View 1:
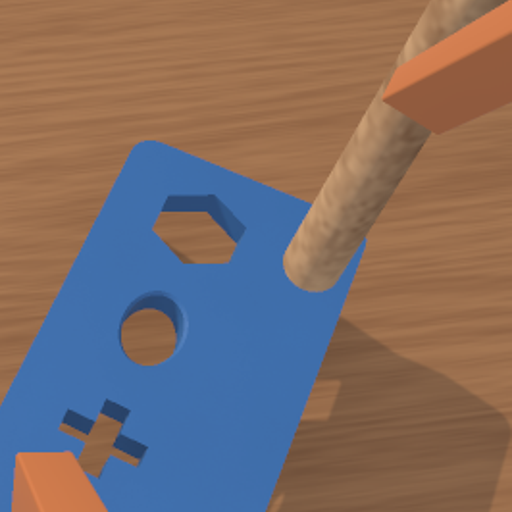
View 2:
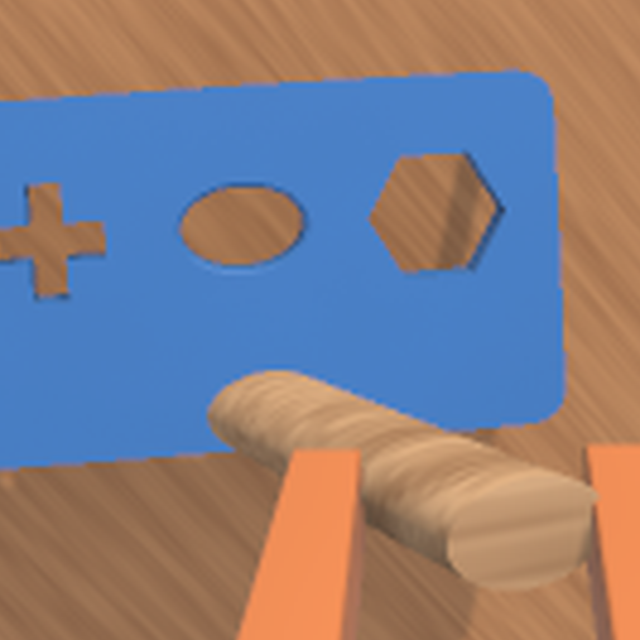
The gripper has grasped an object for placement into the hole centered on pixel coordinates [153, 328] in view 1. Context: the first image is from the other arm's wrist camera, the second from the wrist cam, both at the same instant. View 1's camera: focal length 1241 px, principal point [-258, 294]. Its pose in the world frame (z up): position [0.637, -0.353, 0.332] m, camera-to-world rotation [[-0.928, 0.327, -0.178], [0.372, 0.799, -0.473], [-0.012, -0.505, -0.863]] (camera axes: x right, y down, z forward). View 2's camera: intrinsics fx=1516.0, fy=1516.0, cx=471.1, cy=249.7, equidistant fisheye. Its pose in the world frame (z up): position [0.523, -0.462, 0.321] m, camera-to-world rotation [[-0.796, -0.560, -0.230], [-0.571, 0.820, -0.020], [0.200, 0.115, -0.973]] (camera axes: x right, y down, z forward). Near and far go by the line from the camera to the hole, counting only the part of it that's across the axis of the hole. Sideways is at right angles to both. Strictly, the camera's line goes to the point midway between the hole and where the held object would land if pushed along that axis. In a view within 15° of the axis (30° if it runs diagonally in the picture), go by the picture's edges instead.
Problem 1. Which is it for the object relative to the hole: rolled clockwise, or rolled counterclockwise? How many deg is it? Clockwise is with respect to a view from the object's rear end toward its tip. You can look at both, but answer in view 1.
clockwise, 2°
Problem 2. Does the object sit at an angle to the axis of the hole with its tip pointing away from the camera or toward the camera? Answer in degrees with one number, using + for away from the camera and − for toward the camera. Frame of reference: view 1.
-17
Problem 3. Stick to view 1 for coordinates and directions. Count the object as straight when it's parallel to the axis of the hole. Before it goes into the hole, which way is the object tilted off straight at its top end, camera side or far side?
Far side
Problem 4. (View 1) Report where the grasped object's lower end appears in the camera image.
[312, 264]
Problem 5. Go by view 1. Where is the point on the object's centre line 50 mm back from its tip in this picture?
[440, 52]
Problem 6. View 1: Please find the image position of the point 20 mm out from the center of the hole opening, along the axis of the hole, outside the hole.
[178, 284]
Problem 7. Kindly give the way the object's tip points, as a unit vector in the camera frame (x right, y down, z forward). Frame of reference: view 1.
[-0.12, 0.71, 0.69]
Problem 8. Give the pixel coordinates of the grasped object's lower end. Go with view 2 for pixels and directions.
[269, 411]
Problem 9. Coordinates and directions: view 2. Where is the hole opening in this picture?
[243, 228]
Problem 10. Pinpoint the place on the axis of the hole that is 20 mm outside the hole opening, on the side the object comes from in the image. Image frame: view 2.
[250, 242]
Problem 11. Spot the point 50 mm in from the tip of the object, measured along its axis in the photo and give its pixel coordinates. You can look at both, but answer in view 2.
[439, 491]
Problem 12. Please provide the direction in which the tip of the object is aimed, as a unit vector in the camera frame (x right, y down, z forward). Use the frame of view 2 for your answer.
[-0.48, -0.07, 0.88]
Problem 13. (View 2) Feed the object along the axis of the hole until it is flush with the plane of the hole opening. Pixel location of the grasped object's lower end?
[250, 351]
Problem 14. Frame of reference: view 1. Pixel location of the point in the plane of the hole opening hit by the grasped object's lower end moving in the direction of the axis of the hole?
[237, 366]
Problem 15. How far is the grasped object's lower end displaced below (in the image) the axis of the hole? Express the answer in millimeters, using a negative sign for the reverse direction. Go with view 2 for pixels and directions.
+20
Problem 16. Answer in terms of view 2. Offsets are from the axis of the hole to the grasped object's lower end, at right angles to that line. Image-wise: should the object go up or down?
Up
